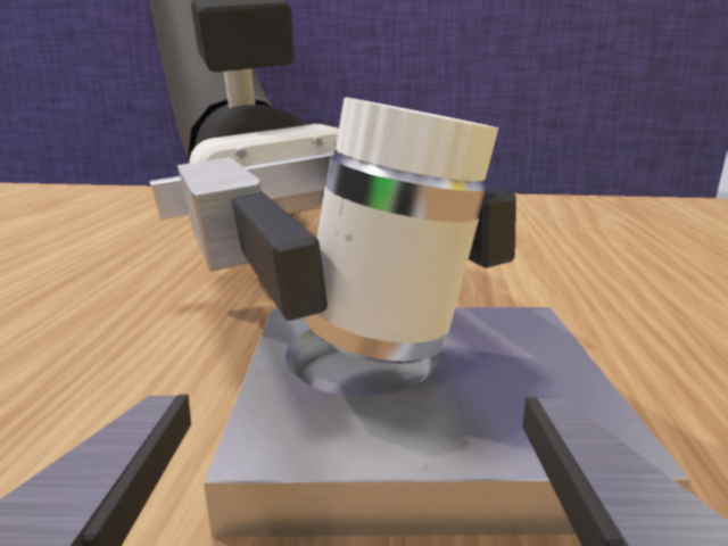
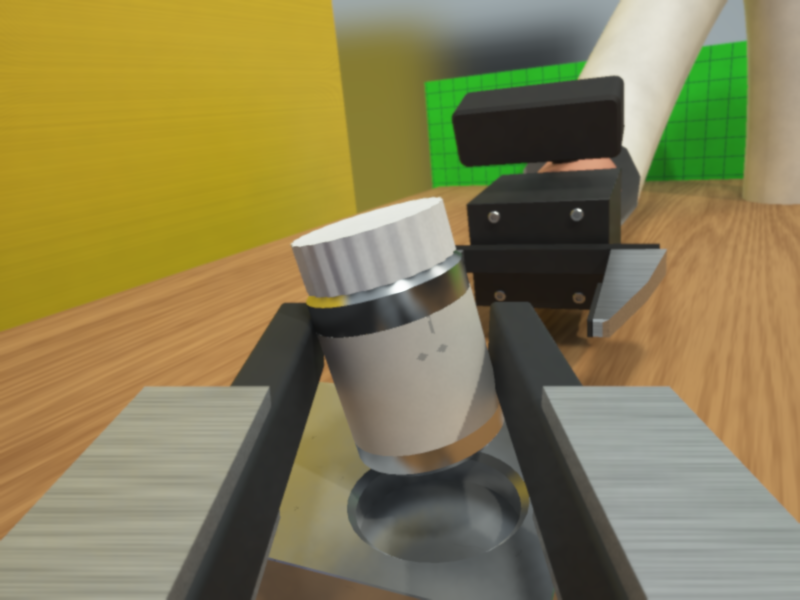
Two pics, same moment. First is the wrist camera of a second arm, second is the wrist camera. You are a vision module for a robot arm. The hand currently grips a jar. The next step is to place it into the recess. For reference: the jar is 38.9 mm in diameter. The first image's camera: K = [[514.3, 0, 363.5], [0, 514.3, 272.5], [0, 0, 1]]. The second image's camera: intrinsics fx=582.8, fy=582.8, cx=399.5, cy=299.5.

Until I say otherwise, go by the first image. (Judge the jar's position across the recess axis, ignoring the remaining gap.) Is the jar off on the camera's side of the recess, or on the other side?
the camera's side

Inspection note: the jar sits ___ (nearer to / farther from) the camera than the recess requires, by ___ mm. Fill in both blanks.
Nearer to, 9 mm

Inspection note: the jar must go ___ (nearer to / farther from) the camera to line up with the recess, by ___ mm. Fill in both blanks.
Farther from, 9 mm

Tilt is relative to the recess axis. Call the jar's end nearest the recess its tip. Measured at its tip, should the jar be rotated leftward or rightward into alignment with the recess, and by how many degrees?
Rightward, 11°

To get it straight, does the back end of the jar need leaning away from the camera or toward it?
Toward the camera

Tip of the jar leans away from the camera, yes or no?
No

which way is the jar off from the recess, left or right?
right

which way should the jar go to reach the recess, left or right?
left

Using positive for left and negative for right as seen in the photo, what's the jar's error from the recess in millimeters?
-4 mm
